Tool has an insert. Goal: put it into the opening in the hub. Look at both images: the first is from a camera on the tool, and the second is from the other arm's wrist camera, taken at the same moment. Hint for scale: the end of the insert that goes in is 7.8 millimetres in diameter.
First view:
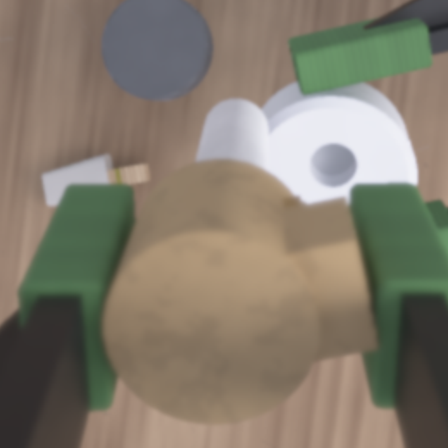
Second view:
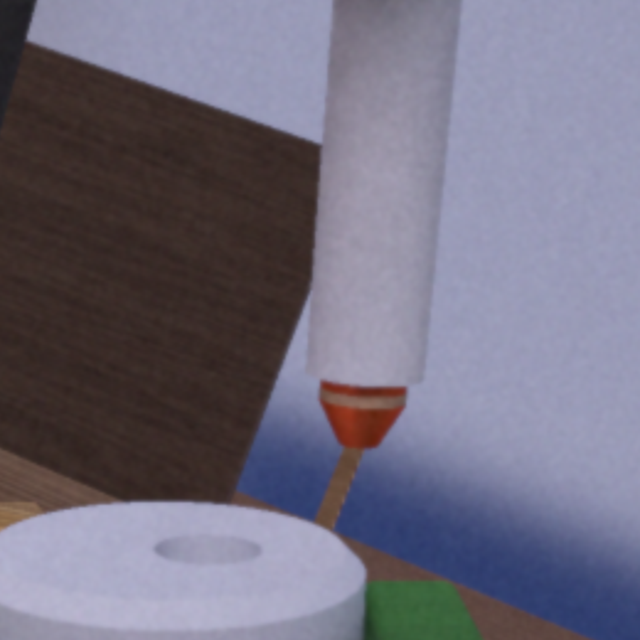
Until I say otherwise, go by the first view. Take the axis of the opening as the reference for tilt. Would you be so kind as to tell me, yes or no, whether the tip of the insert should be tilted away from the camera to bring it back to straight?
No
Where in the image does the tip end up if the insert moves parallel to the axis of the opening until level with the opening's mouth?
x=239, y=108
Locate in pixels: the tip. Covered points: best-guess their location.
x=237, y=119
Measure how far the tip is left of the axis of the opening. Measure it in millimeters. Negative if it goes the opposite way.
17.5
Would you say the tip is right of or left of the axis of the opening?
Left
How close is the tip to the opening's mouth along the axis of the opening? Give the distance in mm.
5.9 mm
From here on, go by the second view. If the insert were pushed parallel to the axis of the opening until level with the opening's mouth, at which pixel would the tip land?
x=355, y=507
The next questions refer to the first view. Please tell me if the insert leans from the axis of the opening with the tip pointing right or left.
Left
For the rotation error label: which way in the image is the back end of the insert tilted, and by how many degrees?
Right, 2°
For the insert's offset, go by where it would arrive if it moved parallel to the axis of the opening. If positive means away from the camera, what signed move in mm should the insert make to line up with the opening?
+9.6 mm
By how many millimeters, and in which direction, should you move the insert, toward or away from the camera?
9.6 mm away from the camera
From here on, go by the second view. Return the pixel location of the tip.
x=358, y=443
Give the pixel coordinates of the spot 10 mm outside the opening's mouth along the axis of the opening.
x=210, y=426
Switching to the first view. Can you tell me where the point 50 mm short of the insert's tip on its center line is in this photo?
x=223, y=234
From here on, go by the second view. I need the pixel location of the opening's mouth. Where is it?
x=208, y=549
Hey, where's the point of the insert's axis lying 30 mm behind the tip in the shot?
x=388, y=96
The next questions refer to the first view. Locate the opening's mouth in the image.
x=333, y=165
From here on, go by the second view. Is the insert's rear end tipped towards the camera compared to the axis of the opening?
Yes
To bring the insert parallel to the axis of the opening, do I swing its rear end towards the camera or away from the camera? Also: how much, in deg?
Away, 3°
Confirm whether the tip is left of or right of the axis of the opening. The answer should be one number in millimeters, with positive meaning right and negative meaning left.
12.5
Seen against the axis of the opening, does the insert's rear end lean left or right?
Right
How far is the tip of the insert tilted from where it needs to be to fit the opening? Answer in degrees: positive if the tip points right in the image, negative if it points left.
-2°
